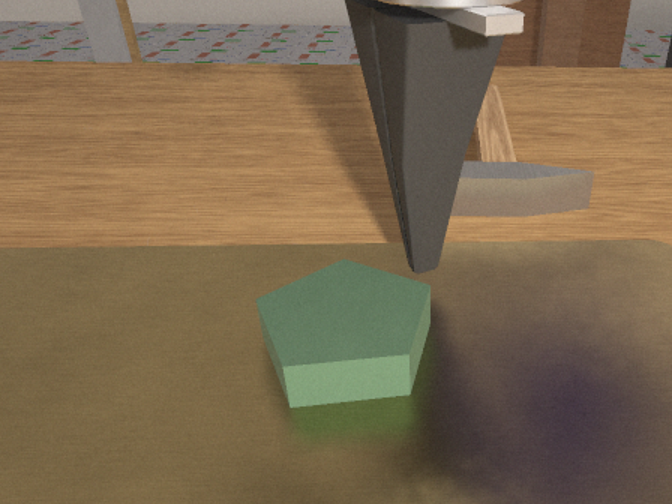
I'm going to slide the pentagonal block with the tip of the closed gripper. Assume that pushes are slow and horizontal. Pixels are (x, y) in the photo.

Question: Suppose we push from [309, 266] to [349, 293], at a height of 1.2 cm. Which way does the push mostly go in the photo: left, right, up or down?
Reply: right

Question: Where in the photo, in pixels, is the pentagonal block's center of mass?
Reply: [347, 328]

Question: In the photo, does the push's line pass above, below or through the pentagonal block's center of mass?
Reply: Above it

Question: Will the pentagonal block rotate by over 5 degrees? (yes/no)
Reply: yes
